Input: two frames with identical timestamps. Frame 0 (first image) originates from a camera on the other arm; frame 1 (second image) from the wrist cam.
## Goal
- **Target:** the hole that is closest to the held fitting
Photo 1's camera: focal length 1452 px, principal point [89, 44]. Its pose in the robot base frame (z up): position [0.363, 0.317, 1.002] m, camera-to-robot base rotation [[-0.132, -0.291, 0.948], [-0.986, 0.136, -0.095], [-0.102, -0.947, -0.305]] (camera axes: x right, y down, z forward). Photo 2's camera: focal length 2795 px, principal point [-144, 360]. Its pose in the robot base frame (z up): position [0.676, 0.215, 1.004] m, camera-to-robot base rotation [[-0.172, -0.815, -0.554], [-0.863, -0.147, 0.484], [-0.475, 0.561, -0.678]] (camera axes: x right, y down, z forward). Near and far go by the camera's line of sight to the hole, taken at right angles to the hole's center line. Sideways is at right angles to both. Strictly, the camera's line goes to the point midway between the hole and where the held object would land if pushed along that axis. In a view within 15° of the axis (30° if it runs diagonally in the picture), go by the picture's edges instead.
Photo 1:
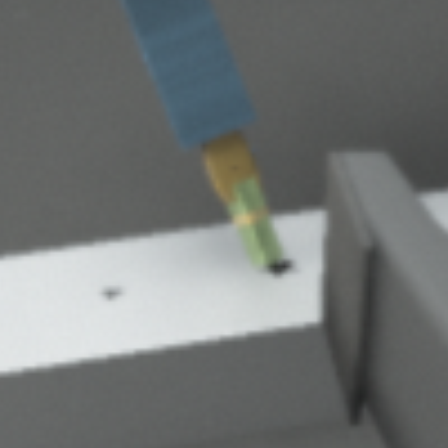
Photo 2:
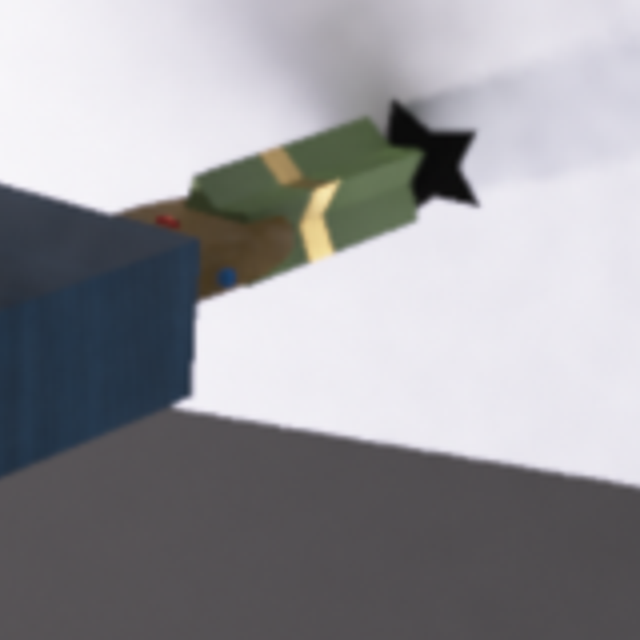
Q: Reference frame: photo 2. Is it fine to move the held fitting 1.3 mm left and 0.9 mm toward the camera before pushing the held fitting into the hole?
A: No. That move goes the wrong way. Swing the held fitting's tail end 21 deg right and 7 deg away from the camera, pivoting on its tip. Shift the held fitting 1.3 mm right and 0.9 mm toward the camera. Then push it straight in.
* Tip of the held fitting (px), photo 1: [270, 260]
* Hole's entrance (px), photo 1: [279, 267]
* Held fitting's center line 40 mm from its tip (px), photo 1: [186, 54]
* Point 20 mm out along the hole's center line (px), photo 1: [272, 165]
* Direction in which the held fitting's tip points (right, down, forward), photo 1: [0.38, 0.93, 0.04]
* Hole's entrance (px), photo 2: [419, 162]
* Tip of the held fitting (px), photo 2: [381, 175]
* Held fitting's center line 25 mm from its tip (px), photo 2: [81, 284]
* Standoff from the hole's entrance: 1.6 mm
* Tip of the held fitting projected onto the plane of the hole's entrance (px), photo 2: [391, 160]
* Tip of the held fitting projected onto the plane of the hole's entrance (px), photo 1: [270, 268]

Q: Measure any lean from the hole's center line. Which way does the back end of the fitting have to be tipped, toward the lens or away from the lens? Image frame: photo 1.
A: Toward the lens

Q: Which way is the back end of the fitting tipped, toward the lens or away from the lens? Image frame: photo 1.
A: Away from the lens
